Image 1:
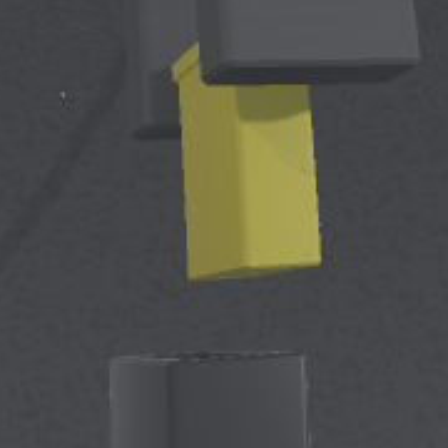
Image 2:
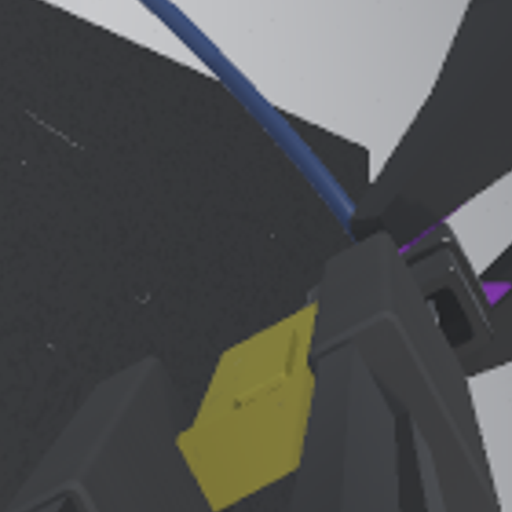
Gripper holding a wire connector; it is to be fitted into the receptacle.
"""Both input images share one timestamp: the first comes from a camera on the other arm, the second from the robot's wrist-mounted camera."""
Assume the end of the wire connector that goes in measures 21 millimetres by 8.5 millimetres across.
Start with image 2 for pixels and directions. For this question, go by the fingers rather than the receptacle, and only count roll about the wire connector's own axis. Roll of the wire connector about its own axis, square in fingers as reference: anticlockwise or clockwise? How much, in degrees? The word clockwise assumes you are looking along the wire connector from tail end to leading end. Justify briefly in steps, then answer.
Across its leading end, its midline runs from (234, 380) to (365, 309)
Square in the fingers, that would run from (234, 380) to (365, 309)
So it's rolled about 0°
Final answer: 0°

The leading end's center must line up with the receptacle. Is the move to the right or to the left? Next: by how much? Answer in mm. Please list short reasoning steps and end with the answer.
Leading end at (300, 345), receptacle at (400, 344)
Gap along the axis ≈ 8.1 mm
Pushed straight in, it lands at (303, 324)
Its miss has a component of 97.3 px to the left
Scale that way ≈ 6.71 px/mm
Offset = 97.3 / 6.71 = 14.5 mm
Final answer: Right, 14.5 mm

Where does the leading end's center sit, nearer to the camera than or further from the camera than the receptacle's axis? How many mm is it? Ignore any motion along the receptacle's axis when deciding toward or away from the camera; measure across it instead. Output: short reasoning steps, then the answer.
Image 2: leading end at (300, 345), receptacle at (400, 344)
Image 1: leading end at (250, 273), receptacle at (199, 355)
Let g be the gap along the axis, d the offset away from image 2's camera, and s the offset to the right in image 2
s ≈ -14.5 mm
In image 2 it looks -1.2 mm out along the axis: 0.35 g + 0.93 d + 0.13 s = -1.2
In image 1 it looks 8.4 mm out along the axis: 1.0 g + 0.01 d - 0.03 s = 8.4
Solving: g = 8.0 mm, d = -2.3 mm
Final answer: Nearer, 2.3 mm

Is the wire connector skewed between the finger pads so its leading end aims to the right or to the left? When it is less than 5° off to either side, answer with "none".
none
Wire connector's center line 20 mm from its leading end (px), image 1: (239, 92)
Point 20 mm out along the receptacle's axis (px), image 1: (190, 150)
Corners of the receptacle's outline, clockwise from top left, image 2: (323, 352), (449, 284), (477, 336), (351, 404)
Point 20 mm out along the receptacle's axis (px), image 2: (406, 402)
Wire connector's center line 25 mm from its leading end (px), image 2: (283, 426)
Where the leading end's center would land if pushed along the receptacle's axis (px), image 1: (253, 348)
